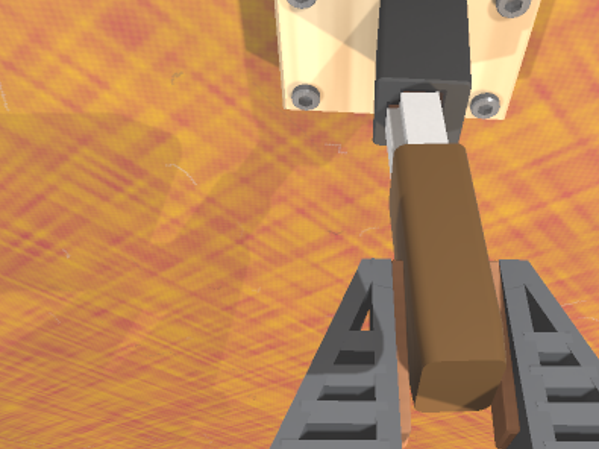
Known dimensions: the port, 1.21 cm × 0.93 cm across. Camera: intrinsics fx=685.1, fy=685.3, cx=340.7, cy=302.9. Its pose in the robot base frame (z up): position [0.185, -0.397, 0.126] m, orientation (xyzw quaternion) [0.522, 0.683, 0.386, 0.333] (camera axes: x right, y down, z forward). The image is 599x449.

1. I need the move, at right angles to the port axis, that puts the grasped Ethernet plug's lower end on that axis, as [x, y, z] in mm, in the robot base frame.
[0.5, 0.8, 0.0]

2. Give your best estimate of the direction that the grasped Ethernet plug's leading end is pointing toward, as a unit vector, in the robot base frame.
[0.13, -0.06, -0.99]

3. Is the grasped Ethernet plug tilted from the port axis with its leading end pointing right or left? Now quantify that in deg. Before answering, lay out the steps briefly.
Leading end at (416, 118)
50 mm back along its center line: (453, 354)
If it were straight, that would be at (416, 372)
The difference has a component of 36.1 px right
At about 7.06 px/mm, that's 36.1 / 7.06 = 5.1 mm
Its rear end leans asin(5.1 / 50) = 6° that way, so its leading end points left
Answer: 6° left

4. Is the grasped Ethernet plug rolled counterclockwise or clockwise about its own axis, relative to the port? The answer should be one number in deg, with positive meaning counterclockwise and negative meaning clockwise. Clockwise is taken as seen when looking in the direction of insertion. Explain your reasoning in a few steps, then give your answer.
Across its leading end, its midline runs from (392, 118) to (440, 117)
Matched to the port, that would run from (392, 118) to (440, 117)
So it's rolled about 0°
Answer: 0

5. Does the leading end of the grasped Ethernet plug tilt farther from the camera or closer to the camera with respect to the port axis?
farther

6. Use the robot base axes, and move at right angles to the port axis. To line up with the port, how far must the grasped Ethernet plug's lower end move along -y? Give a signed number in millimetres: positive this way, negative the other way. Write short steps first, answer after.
Move right ≈ 0.6 mm, along [-0.33, 0.94, 0.00]
Move farther from the camera ≈ 0.8 mm, along [0.94, 0.33, 0.00]
y: 0.6 × 0.94 + 0.8 × 0.33 = 0.8 mm
Answer: -0.8
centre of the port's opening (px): (419, 116)
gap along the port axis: 1.1 mm
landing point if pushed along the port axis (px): (416, 113)
